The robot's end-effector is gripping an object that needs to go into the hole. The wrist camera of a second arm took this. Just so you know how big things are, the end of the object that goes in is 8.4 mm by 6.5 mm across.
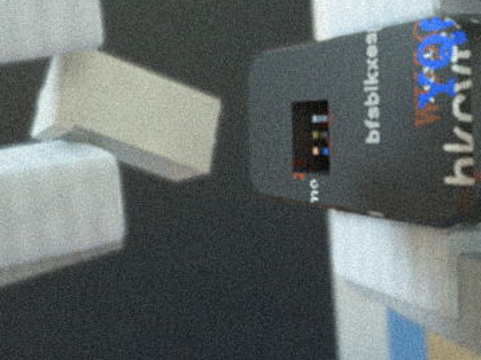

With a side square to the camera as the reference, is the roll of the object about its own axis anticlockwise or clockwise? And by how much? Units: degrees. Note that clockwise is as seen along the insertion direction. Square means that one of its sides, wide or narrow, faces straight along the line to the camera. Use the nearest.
anticlockwise, 22 degrees
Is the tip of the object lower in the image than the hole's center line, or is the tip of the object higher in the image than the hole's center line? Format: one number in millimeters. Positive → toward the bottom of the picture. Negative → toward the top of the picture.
0.4
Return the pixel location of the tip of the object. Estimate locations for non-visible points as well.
(200, 142)
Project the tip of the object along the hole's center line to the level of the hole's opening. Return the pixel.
(318, 140)
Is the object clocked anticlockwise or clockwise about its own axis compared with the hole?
anticlockwise
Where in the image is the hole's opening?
(309, 137)
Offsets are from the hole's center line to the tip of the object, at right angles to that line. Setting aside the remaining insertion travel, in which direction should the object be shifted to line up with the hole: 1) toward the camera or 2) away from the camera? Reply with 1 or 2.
2
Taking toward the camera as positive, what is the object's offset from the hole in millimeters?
1.6 mm
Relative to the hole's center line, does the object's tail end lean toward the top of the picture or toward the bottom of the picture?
up
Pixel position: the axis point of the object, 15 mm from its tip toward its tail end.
(81, 97)
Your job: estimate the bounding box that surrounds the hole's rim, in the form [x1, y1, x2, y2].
[291, 99, 330, 176]
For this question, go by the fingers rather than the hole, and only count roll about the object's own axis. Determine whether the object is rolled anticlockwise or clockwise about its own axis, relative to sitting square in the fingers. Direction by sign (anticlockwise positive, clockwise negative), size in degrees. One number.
21
